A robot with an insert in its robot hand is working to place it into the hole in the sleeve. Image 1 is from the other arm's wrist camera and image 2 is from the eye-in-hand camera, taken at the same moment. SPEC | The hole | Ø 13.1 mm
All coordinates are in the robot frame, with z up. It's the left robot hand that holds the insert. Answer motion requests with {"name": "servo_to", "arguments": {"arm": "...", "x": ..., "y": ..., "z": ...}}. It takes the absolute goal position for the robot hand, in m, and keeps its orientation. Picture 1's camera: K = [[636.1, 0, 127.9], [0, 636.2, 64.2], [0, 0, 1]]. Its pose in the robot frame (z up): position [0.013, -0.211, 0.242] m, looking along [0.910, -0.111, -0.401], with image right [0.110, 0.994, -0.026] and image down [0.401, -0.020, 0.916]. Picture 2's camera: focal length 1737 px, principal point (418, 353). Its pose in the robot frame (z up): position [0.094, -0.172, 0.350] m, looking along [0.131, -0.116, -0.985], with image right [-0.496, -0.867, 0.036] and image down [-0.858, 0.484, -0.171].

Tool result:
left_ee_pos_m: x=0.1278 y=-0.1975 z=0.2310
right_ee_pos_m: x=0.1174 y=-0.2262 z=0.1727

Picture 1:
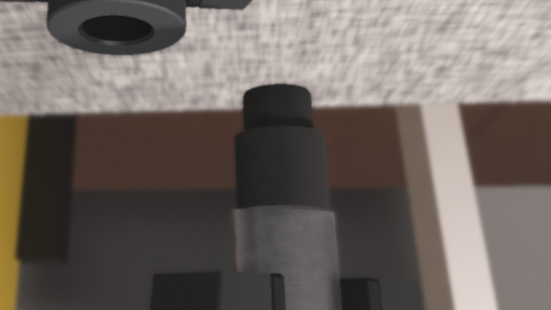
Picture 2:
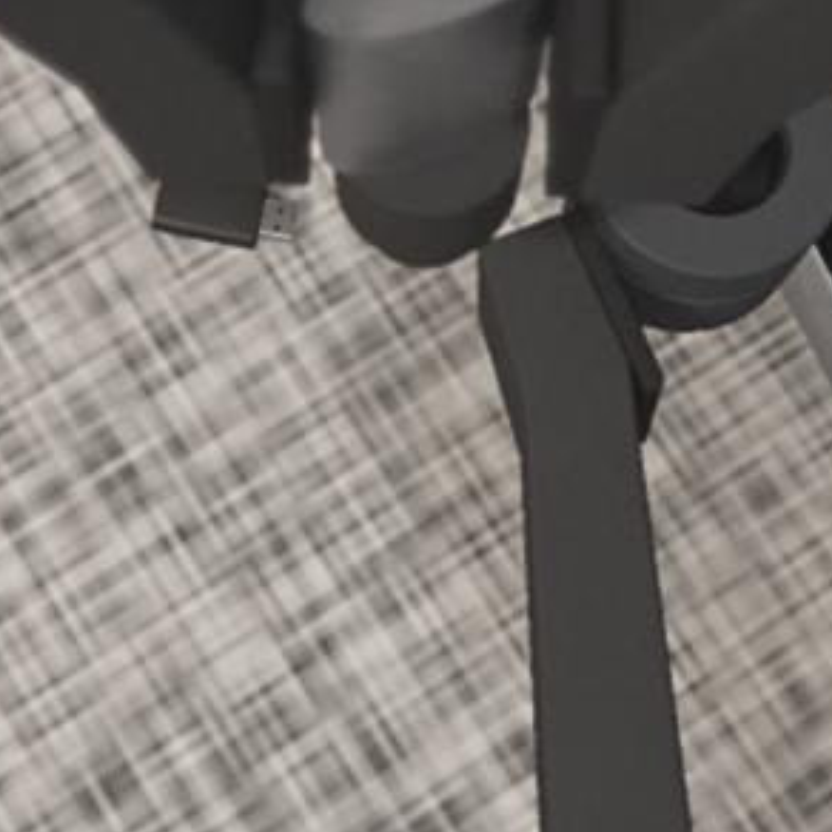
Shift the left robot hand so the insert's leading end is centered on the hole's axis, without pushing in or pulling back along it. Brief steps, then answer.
Now at x=0.1278 y=-0.1975 z=0.2310
Move by x=-0.0060 y=-0.0294 z=0.0002
x: 0.1278 - 0.0060 = 0.1218
y: -0.1975 - 0.0294 = -0.2269
z: 0.2310 + 0.0002 = 0.2312
Answer: {"name": "servo_to", "arguments": {"arm": "left", "x": 0.1218, "y": -0.2269, "z": 0.2312}}

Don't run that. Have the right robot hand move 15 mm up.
{"name": "servo_to", "arguments": {"arm": "right", "x": 0.1174, "y": -0.2262, "z": 0.1877}}
